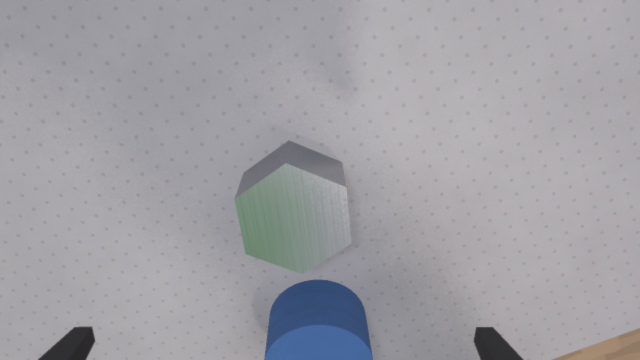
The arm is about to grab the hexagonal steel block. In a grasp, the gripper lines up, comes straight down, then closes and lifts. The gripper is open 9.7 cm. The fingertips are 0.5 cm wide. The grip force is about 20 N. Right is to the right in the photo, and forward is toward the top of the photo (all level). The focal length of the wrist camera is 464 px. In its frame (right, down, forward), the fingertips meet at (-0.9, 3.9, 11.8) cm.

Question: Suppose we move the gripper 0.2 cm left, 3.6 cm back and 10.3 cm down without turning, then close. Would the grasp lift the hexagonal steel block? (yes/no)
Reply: no

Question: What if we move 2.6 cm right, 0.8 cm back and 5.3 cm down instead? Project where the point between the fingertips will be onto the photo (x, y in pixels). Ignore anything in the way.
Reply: (363, 249)

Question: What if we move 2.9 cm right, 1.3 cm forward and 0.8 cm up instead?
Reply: (409, 313)

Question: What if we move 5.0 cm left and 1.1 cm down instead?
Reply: (105, 309)

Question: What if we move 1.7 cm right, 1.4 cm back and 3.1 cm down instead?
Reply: (343, 301)
